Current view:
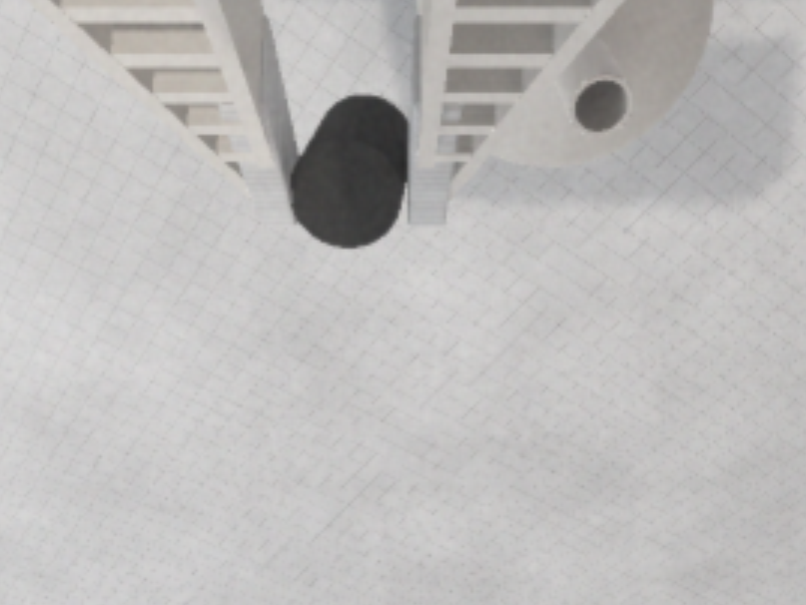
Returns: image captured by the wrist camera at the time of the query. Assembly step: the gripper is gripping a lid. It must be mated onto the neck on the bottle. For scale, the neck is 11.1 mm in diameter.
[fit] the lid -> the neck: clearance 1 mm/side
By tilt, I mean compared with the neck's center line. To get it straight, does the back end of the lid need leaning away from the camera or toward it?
Away from the camera
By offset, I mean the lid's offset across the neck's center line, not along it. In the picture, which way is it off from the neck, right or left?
left
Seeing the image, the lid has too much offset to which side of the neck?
The left
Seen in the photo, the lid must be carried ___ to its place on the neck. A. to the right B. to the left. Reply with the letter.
A
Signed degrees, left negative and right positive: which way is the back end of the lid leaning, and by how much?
-3°
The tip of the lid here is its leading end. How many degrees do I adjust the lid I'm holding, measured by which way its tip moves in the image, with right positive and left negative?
-3°
